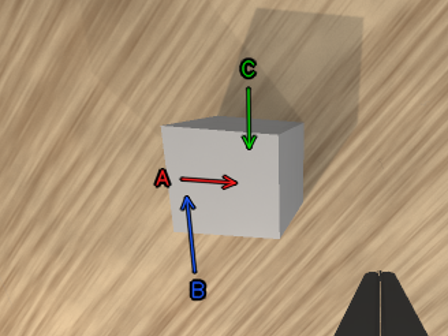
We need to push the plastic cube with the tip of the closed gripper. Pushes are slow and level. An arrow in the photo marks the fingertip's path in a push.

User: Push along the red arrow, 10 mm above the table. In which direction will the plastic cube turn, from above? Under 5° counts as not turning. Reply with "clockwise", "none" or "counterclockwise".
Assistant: counterclockwise
